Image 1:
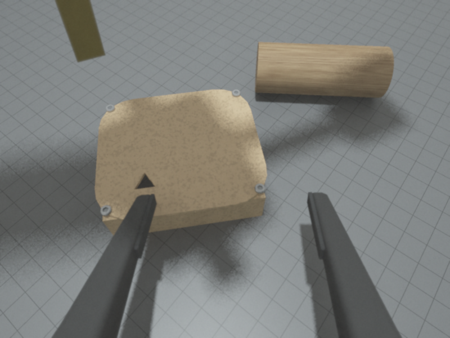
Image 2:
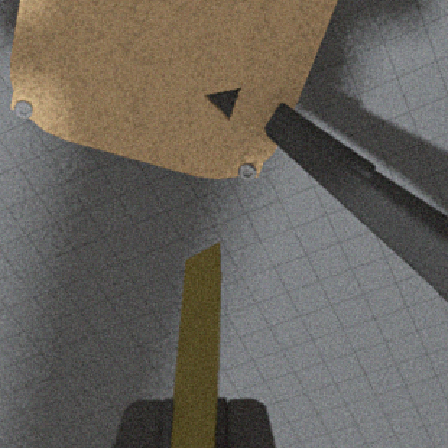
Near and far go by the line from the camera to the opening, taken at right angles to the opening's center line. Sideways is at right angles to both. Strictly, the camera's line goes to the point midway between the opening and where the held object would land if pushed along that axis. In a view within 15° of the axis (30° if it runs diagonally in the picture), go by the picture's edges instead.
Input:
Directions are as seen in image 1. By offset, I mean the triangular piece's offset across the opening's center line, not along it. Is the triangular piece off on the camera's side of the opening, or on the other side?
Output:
the other side

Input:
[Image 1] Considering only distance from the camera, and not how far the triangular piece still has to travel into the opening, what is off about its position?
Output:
It is too far from the camera

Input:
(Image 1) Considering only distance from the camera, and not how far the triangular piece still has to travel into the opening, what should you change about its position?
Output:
Move it closer to the camera

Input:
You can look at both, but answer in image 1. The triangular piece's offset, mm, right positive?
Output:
-0.8 mm

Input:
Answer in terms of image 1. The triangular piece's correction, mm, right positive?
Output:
0.8 mm

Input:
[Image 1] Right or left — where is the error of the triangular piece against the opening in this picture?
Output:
Left

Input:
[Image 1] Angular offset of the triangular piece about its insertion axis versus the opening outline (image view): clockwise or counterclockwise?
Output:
counterclockwise

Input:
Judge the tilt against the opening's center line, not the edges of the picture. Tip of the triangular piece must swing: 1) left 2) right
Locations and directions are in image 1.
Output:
2

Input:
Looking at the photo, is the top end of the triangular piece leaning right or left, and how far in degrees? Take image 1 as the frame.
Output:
Right, 4°

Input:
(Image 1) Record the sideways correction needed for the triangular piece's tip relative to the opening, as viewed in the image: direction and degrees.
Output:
Right, 4°
